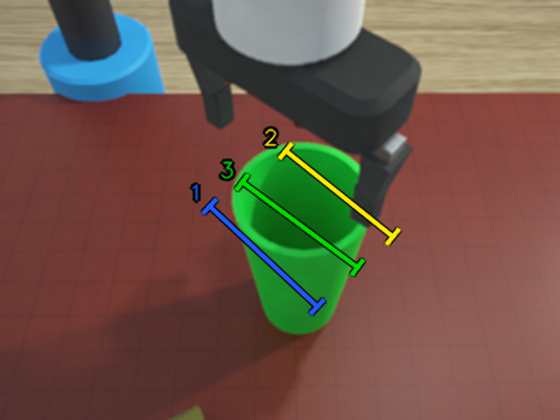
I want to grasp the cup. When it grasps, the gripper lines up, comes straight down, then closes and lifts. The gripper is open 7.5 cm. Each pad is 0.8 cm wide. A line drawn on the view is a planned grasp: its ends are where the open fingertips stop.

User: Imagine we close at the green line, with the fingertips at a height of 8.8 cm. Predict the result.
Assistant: It's held firmly, and lifts cleanly.
